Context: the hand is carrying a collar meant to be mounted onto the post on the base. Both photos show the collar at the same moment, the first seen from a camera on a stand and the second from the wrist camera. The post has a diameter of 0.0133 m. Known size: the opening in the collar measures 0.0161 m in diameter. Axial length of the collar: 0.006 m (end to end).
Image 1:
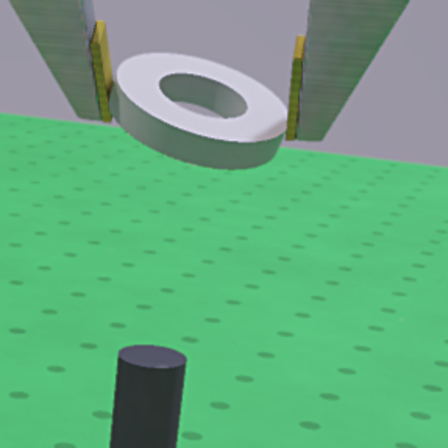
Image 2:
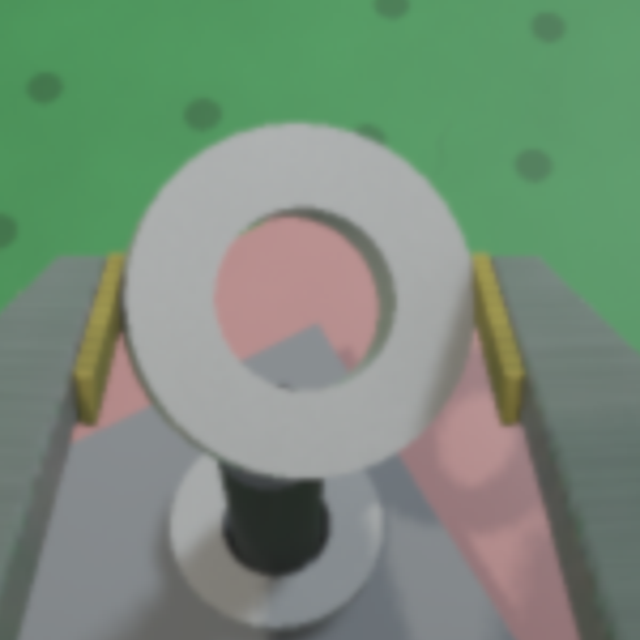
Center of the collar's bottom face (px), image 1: [193, 124]
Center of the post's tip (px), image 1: [152, 355]
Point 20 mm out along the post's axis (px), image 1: [163, 254]
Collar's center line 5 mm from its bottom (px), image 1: [202, 98]
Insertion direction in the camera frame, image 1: [-0.05, 0.93, 0.35]
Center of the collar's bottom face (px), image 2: [291, 305]
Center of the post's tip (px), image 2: [269, 435]
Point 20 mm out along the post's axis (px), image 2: [264, 380]
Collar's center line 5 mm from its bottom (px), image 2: [304, 299]
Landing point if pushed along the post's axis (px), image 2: [294, 446]
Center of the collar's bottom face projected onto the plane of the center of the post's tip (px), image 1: [166, 360]
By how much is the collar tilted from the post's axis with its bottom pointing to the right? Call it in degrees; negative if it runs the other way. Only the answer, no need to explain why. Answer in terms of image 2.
-13
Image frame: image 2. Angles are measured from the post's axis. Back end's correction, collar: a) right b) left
b
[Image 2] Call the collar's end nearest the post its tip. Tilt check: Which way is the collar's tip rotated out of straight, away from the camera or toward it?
The tip is rotated 17° away from the camera.
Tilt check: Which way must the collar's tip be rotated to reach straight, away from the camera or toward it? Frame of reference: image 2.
The tip must be rotated 17° toward the camera.
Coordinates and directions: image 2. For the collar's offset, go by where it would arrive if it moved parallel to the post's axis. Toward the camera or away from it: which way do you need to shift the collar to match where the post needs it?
Away
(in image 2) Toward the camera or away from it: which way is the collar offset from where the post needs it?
Toward
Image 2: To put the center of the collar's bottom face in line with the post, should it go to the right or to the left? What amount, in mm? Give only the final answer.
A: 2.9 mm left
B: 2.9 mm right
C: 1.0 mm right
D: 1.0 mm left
A
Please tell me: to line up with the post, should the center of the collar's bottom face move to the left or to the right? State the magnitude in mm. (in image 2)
2.9 mm left
